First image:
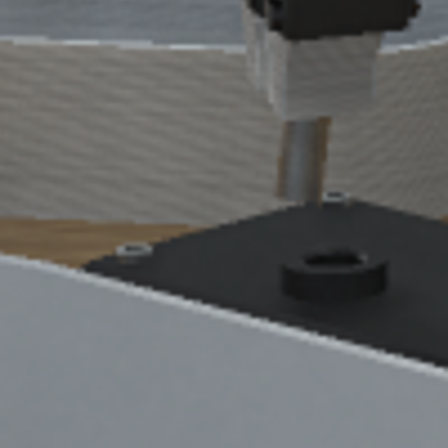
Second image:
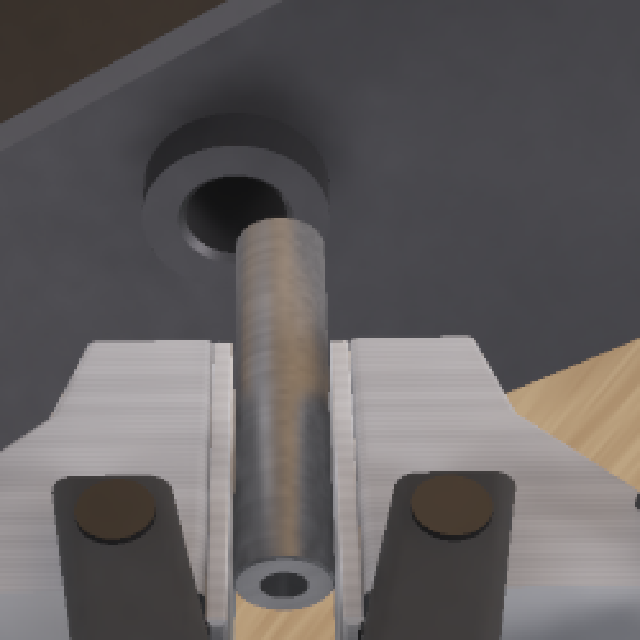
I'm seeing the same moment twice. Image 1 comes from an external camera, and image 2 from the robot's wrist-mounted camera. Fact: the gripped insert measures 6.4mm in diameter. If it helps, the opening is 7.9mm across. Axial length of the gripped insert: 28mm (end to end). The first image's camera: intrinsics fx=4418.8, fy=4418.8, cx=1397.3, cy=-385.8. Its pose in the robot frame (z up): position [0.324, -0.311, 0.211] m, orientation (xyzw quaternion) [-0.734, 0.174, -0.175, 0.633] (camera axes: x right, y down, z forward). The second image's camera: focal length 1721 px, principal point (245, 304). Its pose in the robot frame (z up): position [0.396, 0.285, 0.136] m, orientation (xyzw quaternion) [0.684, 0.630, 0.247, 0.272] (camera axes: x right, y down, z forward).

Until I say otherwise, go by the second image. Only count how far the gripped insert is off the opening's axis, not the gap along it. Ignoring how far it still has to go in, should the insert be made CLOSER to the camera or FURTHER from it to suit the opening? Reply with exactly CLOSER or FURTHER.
FURTHER
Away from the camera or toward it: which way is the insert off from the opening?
toward
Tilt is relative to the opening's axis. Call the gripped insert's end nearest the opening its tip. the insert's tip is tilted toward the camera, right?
yes
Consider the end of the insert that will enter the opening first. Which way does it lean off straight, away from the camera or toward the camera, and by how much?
Toward the camera, 7°
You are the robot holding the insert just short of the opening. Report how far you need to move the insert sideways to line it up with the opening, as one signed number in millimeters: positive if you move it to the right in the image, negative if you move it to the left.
-3.3 mm
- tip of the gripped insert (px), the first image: (297, 196)
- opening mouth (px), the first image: (334, 258)
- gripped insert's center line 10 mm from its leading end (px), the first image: (306, 125)
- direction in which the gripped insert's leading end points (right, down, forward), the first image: [-0.14, 0.99, 0.09]
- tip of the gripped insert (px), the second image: (279, 247)
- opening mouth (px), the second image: (235, 220)
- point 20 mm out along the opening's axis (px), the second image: (233, 407)
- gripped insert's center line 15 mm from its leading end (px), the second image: (282, 414)
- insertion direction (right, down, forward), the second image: [0.01, -0.68, 0.73]
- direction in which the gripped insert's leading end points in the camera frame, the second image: [0.00, -0.76, 0.65]
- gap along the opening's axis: 8.3 mm
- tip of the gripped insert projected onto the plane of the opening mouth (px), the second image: (278, 176)
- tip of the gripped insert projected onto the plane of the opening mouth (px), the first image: (297, 254)
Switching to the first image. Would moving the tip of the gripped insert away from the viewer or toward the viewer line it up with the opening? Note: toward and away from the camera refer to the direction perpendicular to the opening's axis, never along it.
toward
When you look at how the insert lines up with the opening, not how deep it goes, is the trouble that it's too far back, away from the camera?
Yes
